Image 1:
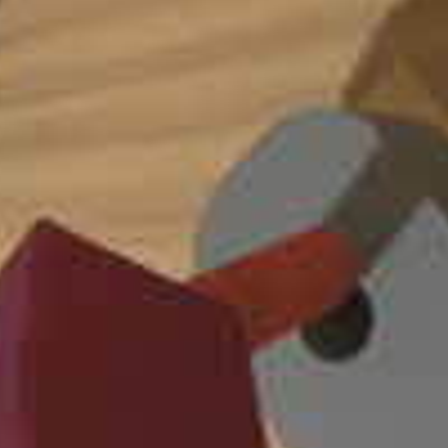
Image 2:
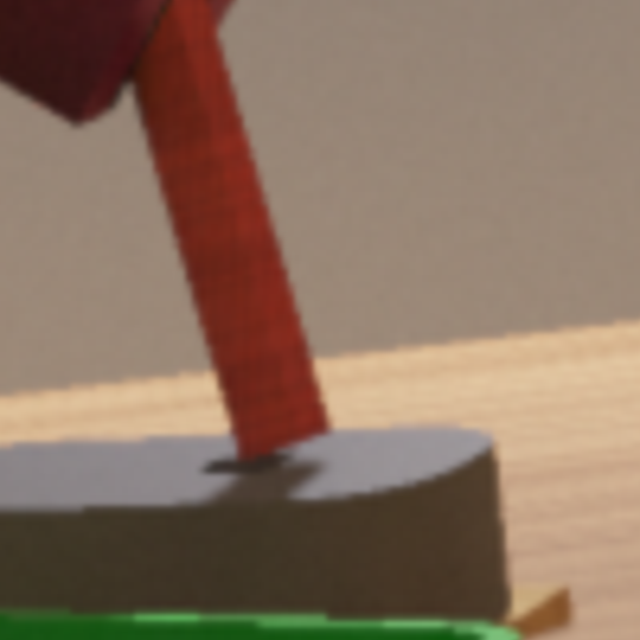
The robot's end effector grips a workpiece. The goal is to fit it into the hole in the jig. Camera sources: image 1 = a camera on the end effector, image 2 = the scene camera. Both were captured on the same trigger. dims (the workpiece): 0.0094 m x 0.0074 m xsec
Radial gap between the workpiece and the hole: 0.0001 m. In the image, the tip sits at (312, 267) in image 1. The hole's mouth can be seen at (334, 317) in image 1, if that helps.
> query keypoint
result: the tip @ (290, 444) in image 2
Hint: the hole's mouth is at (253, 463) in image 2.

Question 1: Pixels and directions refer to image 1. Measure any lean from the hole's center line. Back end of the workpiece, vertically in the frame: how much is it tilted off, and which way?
12.1°, down
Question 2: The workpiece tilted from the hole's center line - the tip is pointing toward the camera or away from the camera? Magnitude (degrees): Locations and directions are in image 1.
away, 3.9°
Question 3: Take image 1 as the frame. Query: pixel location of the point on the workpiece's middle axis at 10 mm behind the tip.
(259, 293)
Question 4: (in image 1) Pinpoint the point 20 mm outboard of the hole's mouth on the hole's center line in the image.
(203, 337)
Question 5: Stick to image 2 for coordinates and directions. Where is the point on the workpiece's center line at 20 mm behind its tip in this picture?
(226, 225)
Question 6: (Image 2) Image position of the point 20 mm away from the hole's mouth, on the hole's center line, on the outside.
(228, 240)
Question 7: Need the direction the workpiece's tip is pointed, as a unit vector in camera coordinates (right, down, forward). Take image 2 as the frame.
[0.29, 0.95, 0.13]
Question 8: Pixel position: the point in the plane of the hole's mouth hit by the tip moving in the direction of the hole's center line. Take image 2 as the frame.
(292, 467)
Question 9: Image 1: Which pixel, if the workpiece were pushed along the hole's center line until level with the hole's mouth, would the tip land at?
(324, 266)
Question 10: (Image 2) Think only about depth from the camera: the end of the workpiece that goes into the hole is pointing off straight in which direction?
Toward the camera
